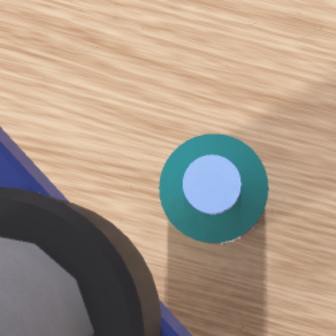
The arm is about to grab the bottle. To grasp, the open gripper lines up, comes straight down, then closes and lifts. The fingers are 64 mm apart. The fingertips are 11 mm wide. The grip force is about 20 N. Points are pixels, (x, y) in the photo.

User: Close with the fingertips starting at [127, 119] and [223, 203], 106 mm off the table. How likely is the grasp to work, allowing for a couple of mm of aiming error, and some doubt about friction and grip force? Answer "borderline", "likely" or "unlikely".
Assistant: unlikely
